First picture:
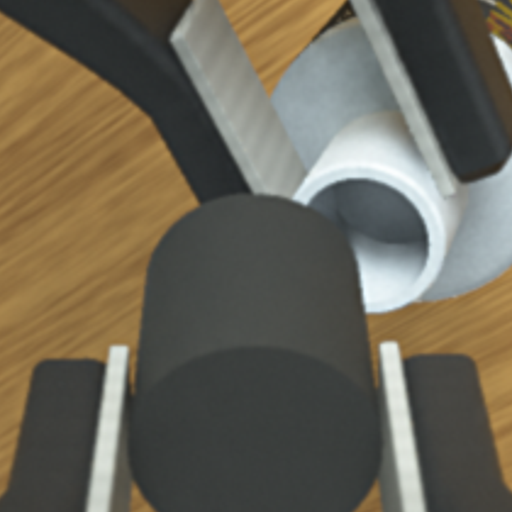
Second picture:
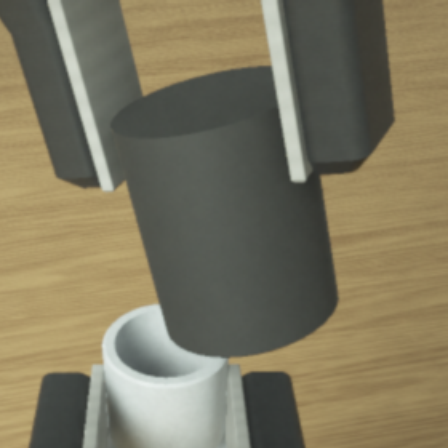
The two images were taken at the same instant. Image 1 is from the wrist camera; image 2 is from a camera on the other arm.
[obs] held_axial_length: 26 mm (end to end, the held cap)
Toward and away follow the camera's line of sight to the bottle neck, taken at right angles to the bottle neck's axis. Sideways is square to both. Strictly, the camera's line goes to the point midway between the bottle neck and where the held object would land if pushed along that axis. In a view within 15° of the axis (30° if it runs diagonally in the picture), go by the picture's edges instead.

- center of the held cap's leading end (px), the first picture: (253, 289)
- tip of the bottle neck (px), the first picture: (362, 241)
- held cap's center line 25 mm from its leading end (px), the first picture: (254, 444)
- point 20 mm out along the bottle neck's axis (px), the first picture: (311, 336)
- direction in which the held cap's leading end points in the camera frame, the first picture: [0.00, -0.59, 0.80]
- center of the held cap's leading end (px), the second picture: (251, 311)
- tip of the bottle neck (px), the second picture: (166, 342)
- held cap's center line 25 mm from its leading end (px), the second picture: (208, 110)
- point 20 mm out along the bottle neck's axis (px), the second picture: (165, 205)
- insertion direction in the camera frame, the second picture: [0.01, 0.71, 0.70]
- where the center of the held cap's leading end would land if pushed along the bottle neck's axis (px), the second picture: (248, 344)
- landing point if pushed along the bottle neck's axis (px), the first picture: (267, 266)

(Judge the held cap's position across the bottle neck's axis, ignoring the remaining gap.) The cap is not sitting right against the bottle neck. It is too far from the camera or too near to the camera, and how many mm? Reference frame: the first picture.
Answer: Too far from the camera, by 7.9 mm.

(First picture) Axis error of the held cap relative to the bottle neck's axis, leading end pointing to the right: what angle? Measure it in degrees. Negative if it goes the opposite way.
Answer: -16.9

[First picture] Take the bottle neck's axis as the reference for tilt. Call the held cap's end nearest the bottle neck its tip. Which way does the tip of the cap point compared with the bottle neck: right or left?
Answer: Left
